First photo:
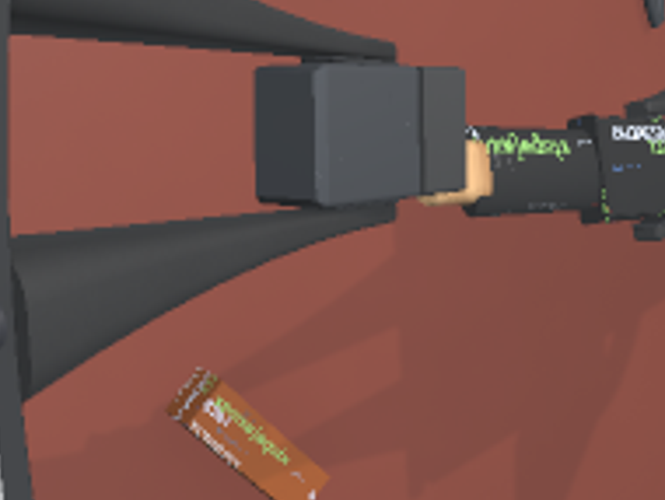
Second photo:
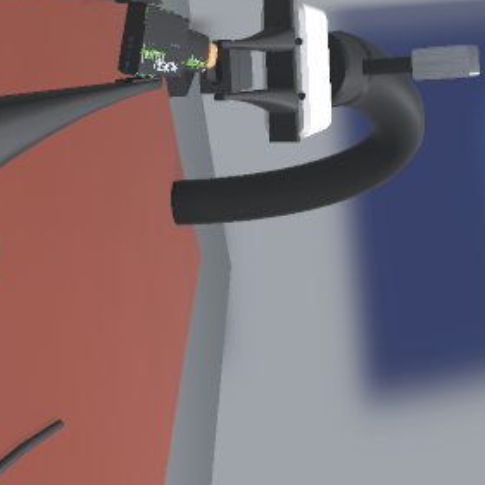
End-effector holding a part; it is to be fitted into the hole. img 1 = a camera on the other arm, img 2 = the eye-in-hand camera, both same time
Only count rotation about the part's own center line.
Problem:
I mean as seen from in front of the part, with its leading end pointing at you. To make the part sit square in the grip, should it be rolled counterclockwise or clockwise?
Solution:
Clockwise
